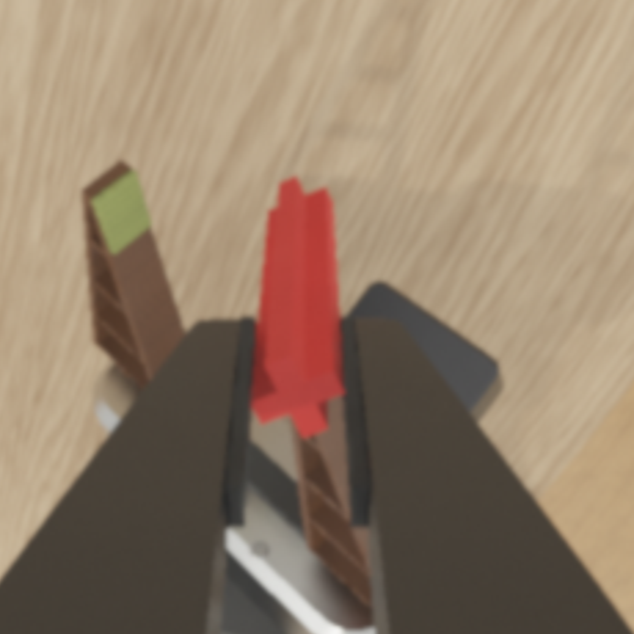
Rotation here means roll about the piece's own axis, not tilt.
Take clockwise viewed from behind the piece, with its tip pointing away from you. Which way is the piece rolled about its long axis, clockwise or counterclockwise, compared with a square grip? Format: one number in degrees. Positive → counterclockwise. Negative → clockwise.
24
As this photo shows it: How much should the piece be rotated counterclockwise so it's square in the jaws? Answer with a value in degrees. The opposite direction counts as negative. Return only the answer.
-24
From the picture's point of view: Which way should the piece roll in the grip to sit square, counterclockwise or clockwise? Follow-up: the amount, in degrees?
24 degrees clockwise
